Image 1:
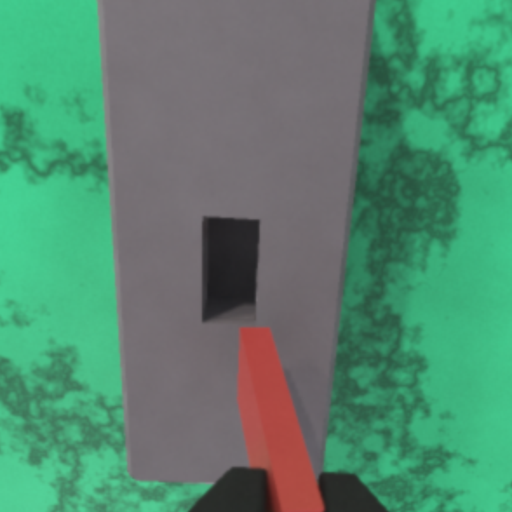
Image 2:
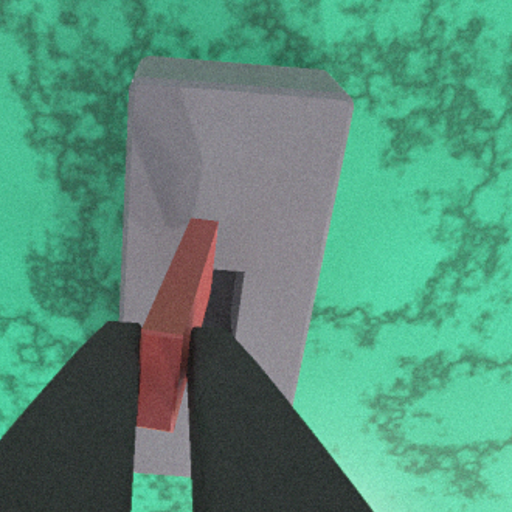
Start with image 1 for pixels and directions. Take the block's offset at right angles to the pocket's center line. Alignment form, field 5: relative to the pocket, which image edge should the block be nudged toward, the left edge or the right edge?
Left edge
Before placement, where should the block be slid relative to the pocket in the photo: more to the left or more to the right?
It should be slid more to the left.
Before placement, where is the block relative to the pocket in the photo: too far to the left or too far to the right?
It's too far to the right.
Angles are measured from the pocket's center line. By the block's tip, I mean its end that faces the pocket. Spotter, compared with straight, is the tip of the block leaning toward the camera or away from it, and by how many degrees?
Toward the camera, 4°
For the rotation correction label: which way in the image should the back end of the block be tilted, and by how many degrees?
Left, 8°
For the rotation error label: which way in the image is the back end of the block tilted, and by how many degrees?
Right, 8°
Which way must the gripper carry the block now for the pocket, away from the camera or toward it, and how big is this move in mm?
Toward the camera, 20.0 mm.
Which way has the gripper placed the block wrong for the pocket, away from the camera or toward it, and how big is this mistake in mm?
Away from the camera, 20.0 mm.
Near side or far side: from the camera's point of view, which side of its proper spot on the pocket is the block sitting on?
Far side
